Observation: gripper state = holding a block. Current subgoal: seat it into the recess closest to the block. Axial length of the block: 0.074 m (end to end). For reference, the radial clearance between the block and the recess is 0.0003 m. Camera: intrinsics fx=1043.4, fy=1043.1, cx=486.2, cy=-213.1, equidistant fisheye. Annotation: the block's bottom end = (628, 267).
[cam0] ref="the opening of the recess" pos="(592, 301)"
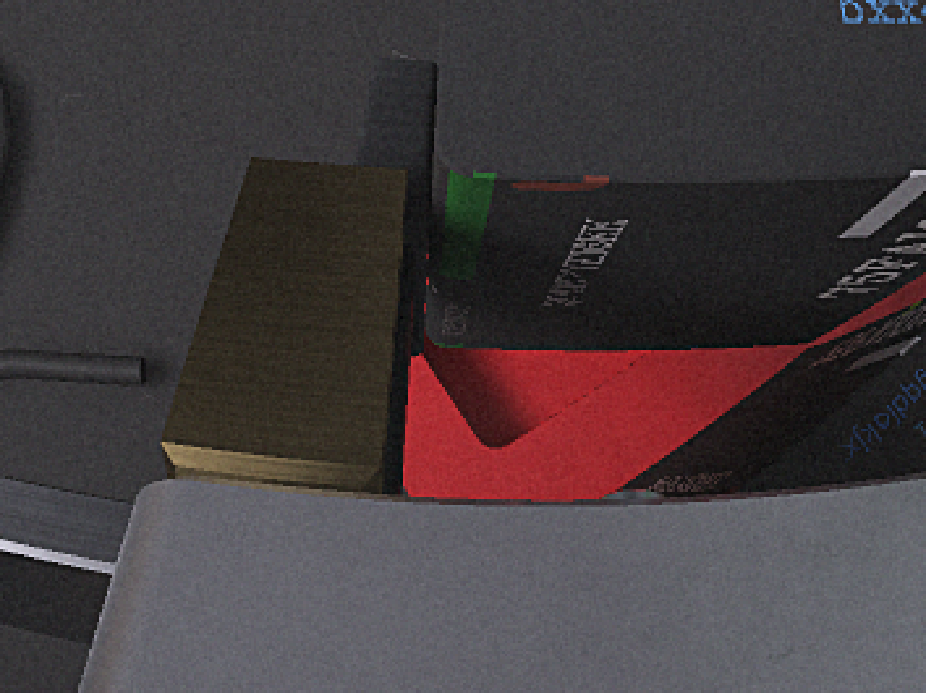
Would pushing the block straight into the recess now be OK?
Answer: No. Swing the block's back end 2° toward the bottom of the picture, pivoting on its leading end. Turn it 35° counterclockwise, as seen from its back end. Then slide it straight in.
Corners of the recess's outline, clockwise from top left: (403, 326), (680, 155), (766, 268), (489, 456)
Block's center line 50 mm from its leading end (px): (717, 142)
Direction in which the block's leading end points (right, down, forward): [-0.06, 0.65, 0.75]
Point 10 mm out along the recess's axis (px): (604, 290)
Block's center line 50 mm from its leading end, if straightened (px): (734, 161)
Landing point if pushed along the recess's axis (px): (592, 301)
